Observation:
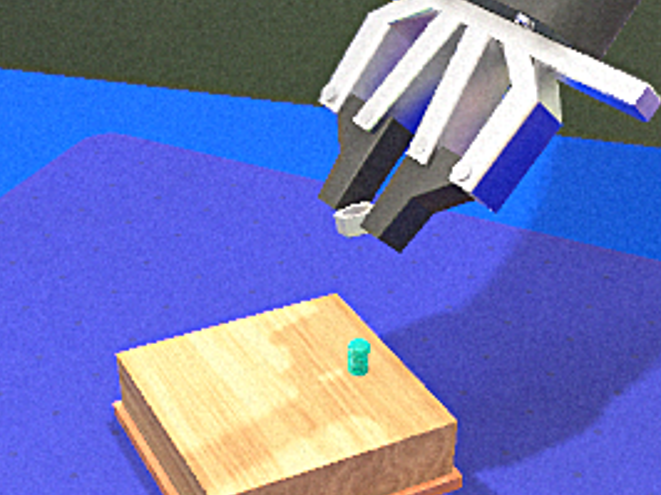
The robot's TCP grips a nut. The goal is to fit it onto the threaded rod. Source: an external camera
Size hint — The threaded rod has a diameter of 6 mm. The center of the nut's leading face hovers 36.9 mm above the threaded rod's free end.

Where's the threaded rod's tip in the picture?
(359, 343)

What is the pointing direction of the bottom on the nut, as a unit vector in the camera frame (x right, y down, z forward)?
[0.23, 0.86, 0.46]

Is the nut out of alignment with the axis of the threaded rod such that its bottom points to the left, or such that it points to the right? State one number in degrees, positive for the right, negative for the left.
14

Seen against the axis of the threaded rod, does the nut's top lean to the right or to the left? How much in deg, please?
Left, 14 deg

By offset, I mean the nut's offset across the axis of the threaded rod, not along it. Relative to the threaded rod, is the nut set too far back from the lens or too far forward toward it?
Too far forward toward the lens, 3 mm.

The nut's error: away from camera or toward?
Toward the camera.

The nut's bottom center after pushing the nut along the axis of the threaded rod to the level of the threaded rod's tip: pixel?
(355, 349)

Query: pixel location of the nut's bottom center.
(359, 229)

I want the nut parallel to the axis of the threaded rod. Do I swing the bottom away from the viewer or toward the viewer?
Away

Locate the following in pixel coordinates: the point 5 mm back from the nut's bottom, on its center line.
(355, 210)

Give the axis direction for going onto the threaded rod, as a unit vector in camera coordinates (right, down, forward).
[0.00, 0.77, 0.64]
